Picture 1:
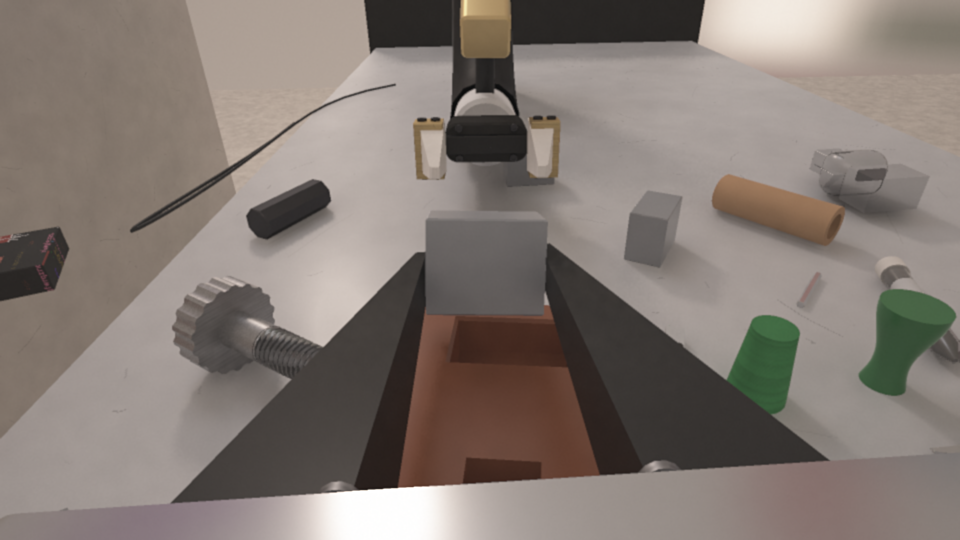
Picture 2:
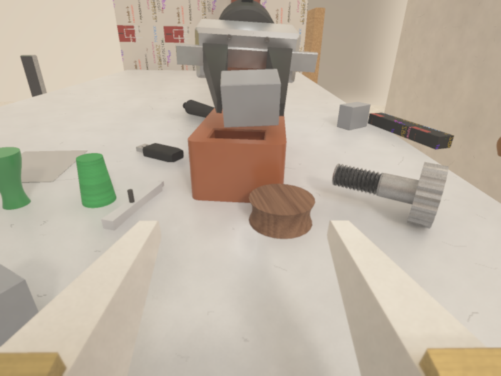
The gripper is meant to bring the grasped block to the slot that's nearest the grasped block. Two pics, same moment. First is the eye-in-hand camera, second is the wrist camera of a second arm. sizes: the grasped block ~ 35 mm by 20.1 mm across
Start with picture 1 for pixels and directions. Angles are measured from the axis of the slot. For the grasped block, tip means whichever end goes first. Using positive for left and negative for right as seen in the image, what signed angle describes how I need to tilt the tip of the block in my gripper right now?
-1.6°

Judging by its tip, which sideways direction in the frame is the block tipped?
Left

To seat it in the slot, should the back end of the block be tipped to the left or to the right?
left

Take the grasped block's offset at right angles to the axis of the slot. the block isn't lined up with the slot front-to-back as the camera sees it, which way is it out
back, away from the camera

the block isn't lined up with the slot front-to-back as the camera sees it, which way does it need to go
forward, toward the camera

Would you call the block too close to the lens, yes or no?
No

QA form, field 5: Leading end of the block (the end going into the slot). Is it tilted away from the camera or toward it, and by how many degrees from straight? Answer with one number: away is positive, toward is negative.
-17.7°

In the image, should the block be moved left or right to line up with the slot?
Right
